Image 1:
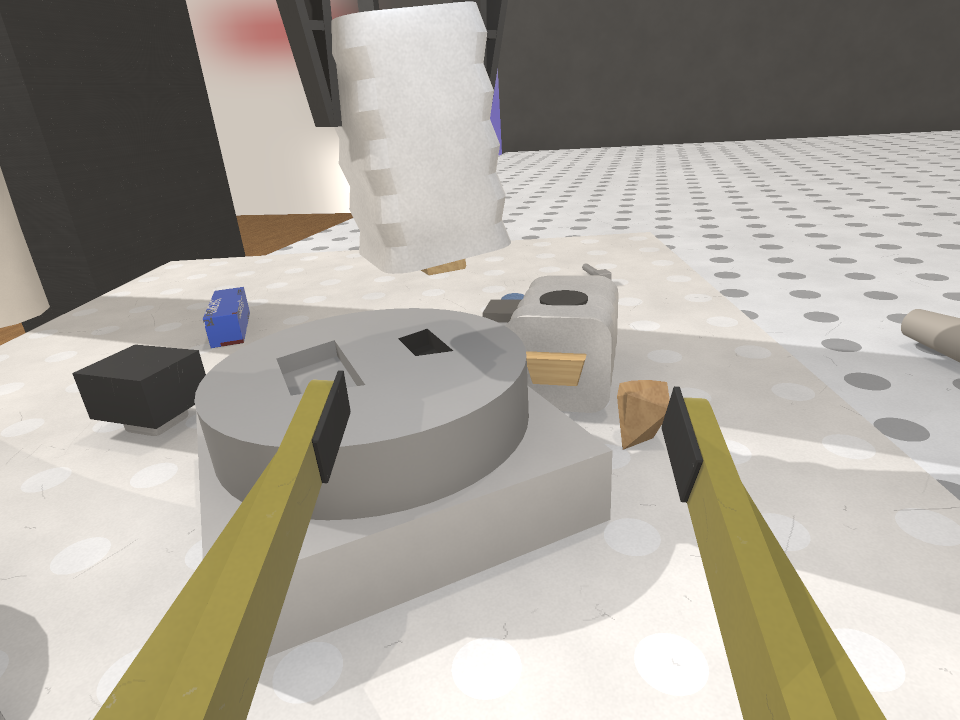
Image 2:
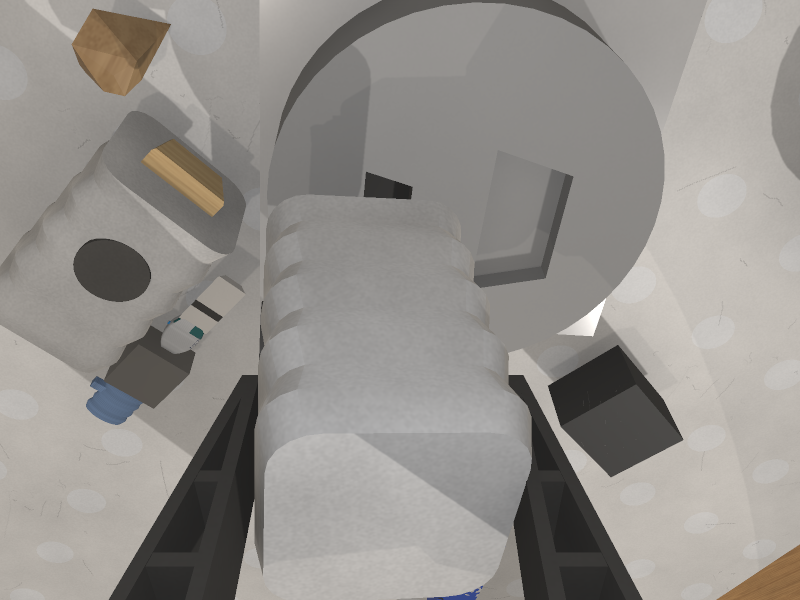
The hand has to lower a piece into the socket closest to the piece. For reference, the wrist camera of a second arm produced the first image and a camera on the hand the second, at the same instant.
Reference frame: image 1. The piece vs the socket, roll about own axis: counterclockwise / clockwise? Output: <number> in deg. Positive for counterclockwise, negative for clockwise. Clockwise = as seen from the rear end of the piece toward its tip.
0
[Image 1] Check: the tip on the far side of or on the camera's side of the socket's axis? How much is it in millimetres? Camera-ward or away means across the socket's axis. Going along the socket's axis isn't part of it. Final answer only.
2.0 mm to the far side
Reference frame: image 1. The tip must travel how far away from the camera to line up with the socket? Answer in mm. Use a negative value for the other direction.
-2.0
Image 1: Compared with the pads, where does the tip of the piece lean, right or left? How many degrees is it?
7° right
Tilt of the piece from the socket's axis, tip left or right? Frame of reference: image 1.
right
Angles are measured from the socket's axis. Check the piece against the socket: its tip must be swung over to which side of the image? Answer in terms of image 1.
Left
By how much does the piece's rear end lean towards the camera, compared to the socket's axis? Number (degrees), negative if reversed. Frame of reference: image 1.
1
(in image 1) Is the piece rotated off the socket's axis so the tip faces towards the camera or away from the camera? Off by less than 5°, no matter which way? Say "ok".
ok
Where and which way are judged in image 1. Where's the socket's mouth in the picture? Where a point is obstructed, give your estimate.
(423, 343)
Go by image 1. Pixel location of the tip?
(435, 265)
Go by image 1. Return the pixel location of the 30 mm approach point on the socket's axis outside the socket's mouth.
(413, 253)
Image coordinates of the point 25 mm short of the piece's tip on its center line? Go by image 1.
(421, 185)
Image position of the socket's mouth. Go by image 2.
(385, 216)
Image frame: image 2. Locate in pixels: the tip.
(358, 268)
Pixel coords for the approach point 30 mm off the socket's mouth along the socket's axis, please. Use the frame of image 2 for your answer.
(389, 283)
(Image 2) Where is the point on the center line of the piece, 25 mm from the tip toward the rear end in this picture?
(367, 339)
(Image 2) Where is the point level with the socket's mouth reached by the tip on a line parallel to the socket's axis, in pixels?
(358, 213)
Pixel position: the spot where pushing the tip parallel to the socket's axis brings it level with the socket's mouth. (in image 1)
(442, 338)
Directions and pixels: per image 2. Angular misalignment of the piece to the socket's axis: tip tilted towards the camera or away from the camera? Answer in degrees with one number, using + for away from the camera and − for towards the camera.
-1
